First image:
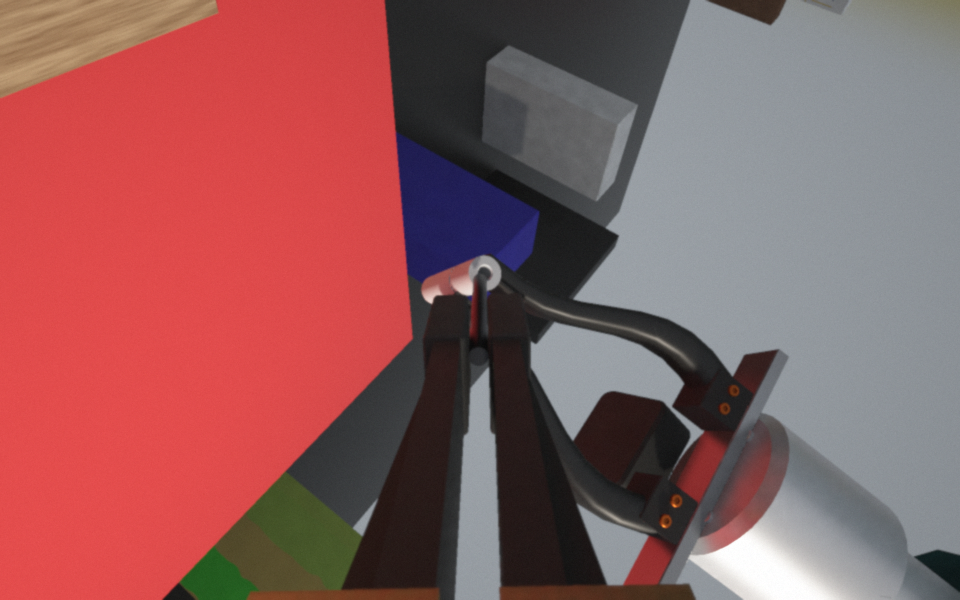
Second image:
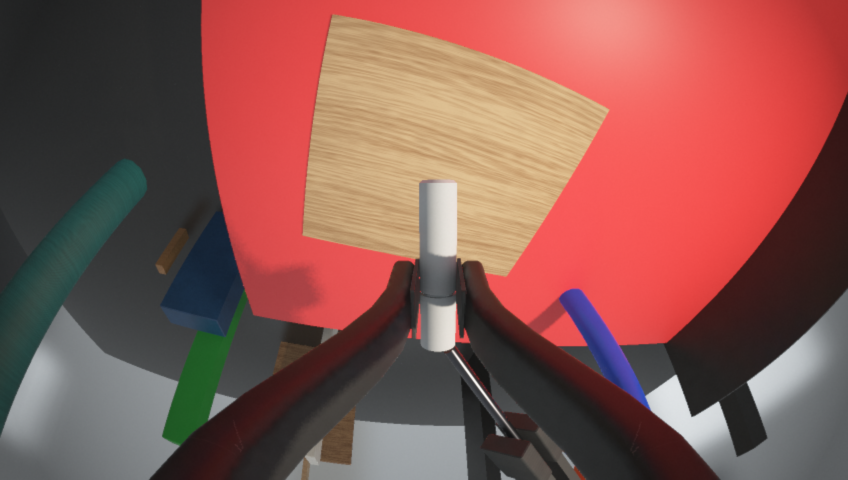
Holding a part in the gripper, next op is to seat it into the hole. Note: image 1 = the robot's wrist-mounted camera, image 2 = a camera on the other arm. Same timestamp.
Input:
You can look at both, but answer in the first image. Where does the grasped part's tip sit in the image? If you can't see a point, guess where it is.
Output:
(479, 280)
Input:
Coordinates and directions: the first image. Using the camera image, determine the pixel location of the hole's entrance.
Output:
(485, 273)
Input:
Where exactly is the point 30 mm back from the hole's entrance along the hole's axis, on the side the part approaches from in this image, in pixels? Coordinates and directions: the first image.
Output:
(526, 258)
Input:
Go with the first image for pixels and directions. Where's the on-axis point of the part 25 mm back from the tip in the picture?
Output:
(479, 304)
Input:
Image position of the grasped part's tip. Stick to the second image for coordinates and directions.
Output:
(449, 348)
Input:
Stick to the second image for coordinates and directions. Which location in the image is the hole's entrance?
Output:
(437, 343)
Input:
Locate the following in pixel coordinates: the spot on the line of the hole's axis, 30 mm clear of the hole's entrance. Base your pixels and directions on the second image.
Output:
(437, 412)
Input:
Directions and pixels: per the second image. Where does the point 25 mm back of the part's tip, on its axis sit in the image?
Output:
(483, 395)
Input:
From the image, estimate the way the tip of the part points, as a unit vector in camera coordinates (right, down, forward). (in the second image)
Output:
[-0.53, -0.83, -0.17]
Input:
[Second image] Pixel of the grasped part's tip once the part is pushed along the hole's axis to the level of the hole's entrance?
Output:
(449, 342)
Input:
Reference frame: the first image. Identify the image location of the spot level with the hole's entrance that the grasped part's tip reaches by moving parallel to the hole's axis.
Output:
(476, 281)
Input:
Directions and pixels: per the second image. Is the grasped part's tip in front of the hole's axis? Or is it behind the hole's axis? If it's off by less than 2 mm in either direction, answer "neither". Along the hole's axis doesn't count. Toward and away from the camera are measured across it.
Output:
neither
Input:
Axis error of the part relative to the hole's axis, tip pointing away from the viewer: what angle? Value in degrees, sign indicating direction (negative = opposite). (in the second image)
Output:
-4
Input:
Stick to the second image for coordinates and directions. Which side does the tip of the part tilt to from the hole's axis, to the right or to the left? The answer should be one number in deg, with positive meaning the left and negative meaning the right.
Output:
32
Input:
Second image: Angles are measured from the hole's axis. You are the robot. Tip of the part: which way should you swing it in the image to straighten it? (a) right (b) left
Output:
a
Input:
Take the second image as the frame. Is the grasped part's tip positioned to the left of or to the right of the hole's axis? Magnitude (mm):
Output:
Right, 4.0 mm
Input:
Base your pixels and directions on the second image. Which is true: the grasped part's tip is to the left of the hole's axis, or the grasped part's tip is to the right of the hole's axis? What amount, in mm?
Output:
Right, 4.0 mm
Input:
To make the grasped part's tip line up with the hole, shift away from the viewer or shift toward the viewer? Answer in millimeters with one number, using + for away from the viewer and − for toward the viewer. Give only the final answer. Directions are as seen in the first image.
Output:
3.6
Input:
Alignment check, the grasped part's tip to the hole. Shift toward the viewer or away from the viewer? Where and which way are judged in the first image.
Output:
Away
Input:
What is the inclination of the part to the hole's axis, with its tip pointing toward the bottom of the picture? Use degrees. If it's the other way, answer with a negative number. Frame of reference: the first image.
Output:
-15
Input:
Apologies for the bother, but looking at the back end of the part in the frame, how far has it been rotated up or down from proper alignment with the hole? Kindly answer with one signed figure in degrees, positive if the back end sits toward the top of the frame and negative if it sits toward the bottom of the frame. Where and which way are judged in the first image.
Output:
-15°
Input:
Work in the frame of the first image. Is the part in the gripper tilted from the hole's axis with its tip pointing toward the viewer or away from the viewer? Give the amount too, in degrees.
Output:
Away, 29 degrees
